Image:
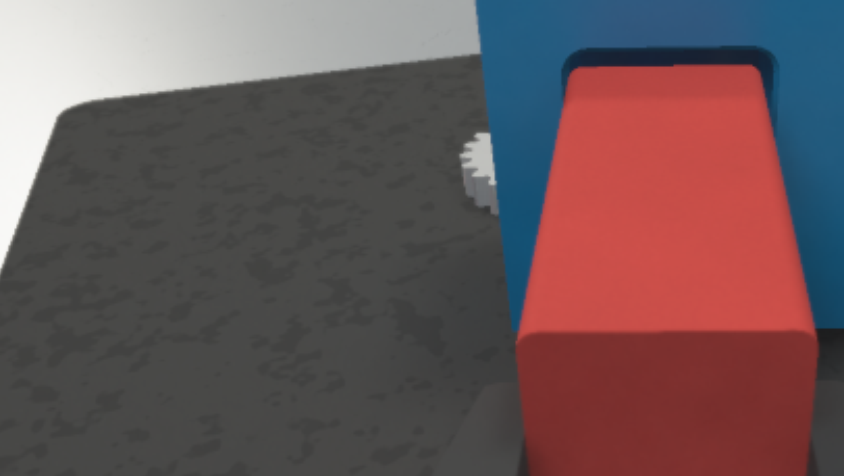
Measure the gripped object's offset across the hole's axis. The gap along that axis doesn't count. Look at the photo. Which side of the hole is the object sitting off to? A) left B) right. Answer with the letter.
A
